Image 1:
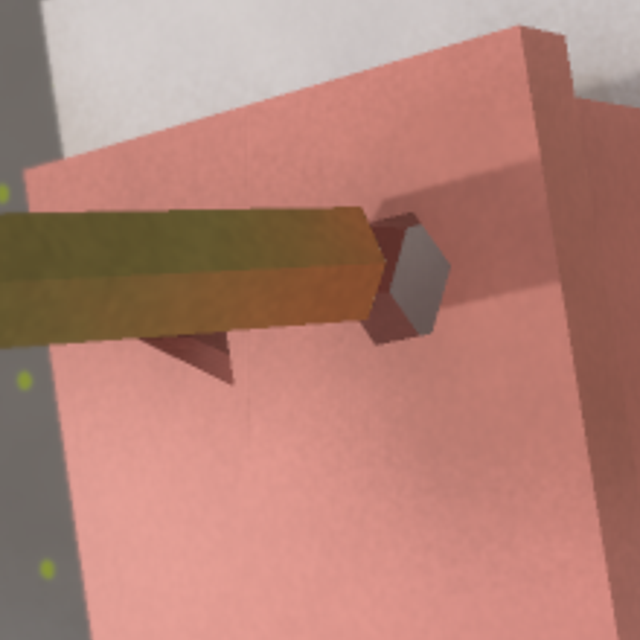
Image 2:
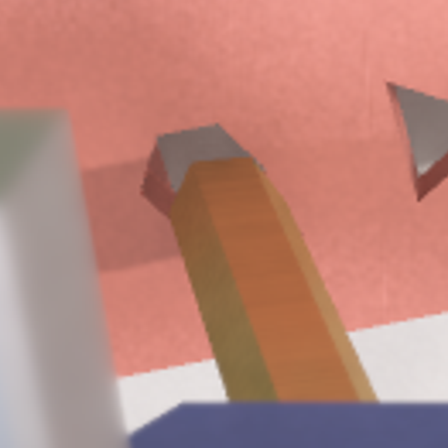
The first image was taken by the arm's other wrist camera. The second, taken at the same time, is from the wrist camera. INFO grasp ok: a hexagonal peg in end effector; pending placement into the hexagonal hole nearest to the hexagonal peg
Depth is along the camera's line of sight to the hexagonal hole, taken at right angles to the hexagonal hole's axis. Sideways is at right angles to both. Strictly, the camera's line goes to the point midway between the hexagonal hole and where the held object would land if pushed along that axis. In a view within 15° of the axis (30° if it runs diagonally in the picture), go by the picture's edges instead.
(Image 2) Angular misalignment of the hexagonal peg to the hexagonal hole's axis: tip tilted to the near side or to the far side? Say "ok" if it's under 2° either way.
far side
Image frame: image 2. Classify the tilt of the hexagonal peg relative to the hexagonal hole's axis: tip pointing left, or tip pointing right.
left
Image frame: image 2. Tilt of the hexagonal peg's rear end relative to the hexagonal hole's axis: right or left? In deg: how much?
right, 11°
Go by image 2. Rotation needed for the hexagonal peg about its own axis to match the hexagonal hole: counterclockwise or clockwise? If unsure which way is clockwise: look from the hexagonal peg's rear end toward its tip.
counterclockwise
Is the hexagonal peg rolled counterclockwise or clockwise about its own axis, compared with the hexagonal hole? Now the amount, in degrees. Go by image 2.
clockwise, 10°
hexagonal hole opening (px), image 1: [394, 279]
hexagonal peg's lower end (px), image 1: [349, 263]
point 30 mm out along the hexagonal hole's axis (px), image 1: [26, 277]
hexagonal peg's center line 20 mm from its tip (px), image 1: [66, 277]
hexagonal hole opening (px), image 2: [203, 181]
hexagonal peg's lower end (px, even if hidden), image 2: [226, 205]
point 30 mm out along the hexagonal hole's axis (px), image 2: [156, 355]
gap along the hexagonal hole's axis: 2 mm
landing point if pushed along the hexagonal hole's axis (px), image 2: [229, 193]
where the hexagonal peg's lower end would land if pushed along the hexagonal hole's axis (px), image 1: [372, 264]
